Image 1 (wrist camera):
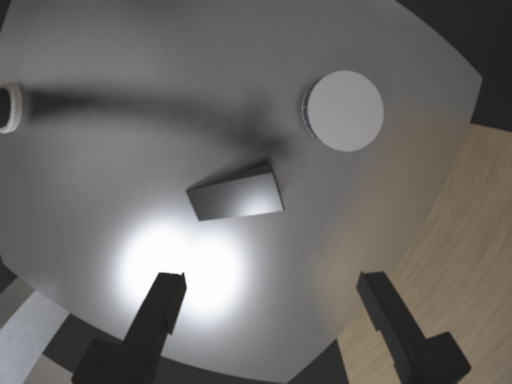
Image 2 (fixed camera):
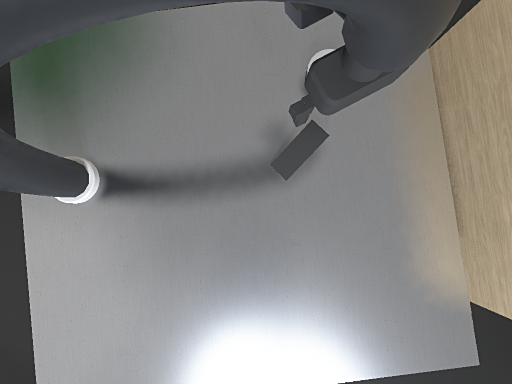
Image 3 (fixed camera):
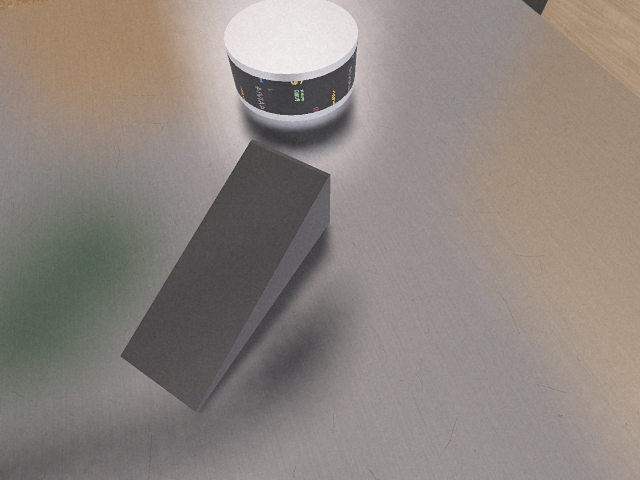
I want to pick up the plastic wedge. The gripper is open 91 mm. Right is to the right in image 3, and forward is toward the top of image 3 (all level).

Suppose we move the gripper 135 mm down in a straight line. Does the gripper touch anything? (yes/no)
no
